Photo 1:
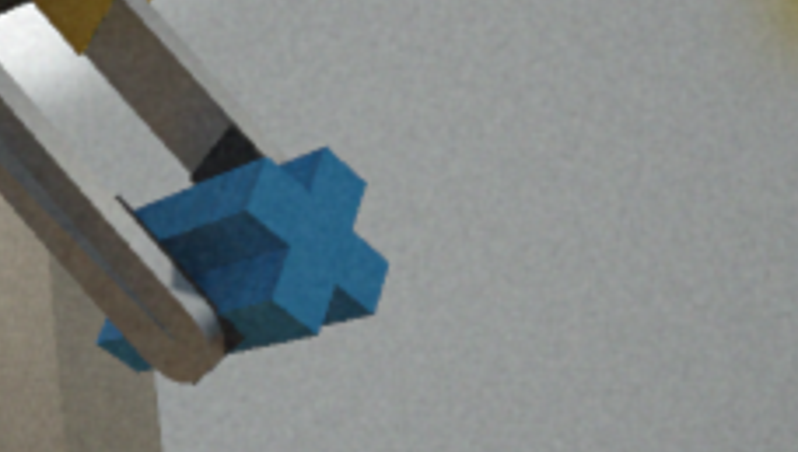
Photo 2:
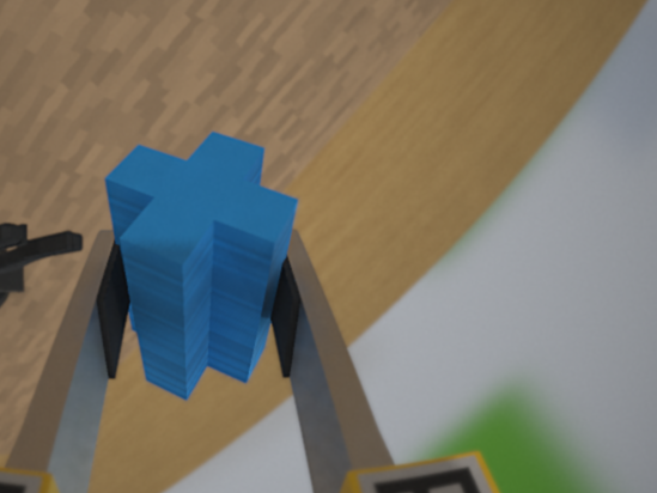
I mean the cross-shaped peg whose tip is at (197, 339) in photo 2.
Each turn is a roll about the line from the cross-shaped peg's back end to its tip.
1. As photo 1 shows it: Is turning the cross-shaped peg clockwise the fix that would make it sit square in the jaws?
yes
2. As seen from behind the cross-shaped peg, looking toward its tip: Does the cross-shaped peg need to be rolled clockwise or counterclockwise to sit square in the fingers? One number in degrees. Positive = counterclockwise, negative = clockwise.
+28
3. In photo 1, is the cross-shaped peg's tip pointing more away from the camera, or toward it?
toward
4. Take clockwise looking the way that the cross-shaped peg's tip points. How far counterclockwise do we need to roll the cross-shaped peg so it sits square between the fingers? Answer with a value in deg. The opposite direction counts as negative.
+28
